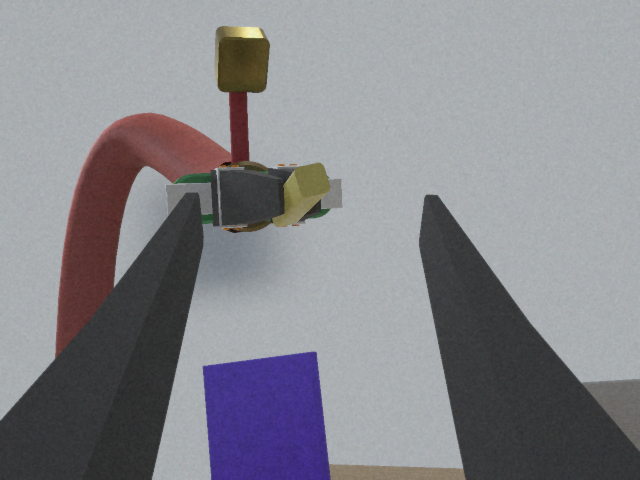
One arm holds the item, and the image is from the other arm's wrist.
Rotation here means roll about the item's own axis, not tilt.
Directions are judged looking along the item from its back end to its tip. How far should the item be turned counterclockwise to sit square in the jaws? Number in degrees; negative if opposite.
11
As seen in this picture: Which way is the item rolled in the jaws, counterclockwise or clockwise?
counterclockwise
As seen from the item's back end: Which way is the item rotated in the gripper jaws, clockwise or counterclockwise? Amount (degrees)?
11 deg clockwise
